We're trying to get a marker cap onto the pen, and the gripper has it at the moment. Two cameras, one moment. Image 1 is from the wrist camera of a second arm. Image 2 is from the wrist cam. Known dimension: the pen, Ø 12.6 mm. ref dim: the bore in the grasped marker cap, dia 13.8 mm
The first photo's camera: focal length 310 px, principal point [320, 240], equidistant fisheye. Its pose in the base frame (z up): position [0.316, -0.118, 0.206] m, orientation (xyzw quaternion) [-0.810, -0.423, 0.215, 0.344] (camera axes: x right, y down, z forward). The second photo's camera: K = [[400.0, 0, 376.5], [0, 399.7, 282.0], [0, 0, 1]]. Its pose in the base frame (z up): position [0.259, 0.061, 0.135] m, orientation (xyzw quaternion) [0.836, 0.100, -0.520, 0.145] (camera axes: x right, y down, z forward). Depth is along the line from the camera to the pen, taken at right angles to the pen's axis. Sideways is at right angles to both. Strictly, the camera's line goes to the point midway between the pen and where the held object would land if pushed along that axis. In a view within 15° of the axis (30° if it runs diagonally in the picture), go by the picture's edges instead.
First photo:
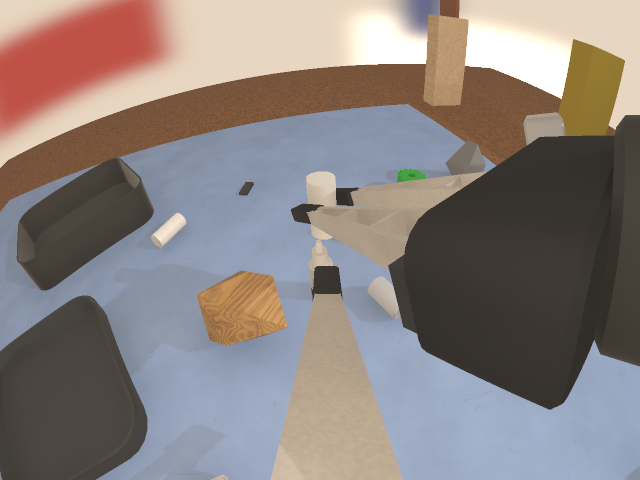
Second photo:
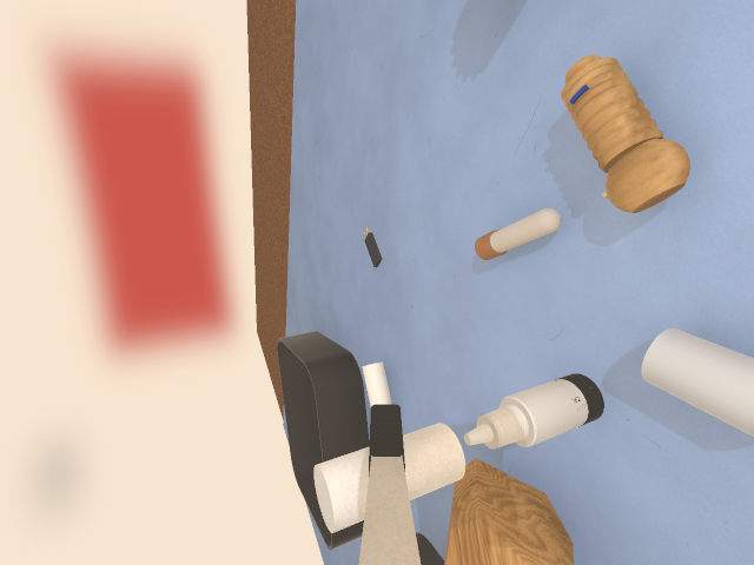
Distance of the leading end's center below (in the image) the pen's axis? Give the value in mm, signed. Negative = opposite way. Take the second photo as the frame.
1.1
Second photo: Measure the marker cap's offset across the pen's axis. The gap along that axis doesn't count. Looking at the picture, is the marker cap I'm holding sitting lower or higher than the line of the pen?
lower
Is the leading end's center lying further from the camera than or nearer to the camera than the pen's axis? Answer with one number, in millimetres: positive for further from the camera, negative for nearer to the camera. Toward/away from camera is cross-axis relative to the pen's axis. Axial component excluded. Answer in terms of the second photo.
-4.7
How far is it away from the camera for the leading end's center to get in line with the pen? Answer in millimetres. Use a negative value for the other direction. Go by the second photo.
4.7
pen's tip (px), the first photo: [318, 241]
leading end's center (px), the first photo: [324, 231]
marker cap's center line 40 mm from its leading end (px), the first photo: [321, 181]
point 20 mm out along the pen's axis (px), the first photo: [316, 219]
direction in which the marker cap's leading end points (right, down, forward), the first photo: [0.06, 0.74, 0.67]
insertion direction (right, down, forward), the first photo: [0.06, 0.74, 0.67]
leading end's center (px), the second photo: [448, 450]
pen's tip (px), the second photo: [467, 439]
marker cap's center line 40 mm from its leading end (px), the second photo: [330, 495]
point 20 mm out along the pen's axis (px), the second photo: [417, 458]
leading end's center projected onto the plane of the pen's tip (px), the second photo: [475, 440]
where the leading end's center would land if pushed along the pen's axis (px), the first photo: [325, 242]
